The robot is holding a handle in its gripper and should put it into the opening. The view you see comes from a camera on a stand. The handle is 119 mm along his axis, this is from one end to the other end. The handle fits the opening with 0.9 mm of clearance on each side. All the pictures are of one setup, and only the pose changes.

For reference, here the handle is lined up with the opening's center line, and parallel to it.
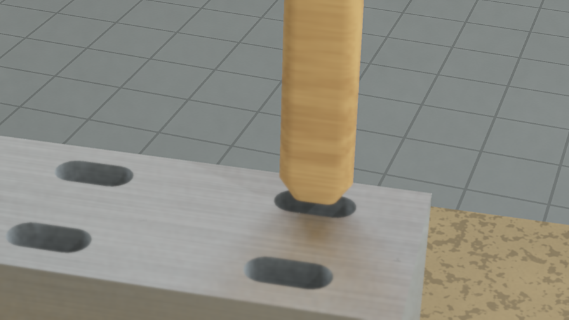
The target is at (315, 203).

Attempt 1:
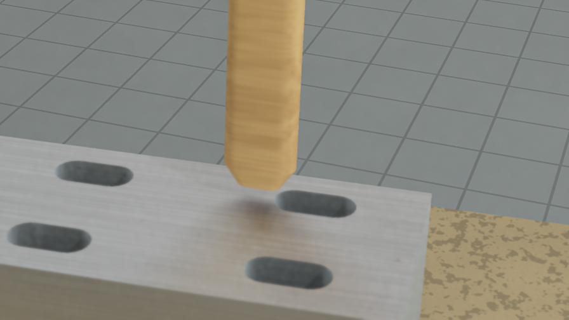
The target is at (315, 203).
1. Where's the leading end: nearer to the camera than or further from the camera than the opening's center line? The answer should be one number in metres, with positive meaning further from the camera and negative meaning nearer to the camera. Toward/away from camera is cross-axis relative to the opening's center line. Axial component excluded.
+0.0018
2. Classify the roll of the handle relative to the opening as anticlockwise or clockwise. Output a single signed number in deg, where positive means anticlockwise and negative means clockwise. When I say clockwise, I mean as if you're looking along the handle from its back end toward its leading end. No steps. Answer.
-4
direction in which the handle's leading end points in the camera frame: [-0.04, 0.91, 0.41]

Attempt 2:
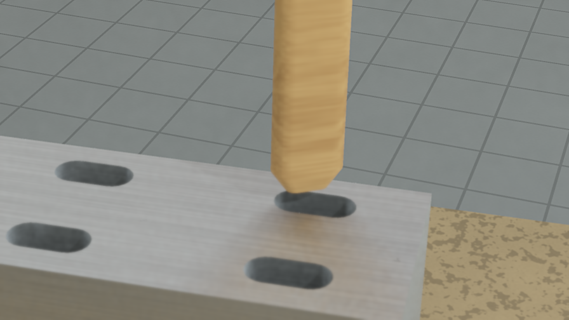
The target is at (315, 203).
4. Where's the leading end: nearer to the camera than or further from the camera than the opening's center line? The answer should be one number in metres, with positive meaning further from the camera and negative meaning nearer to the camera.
+0.0022
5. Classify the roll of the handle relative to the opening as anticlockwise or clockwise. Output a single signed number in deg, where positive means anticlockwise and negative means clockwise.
+30
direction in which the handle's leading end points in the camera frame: [-0.03, 0.87, 0.49]
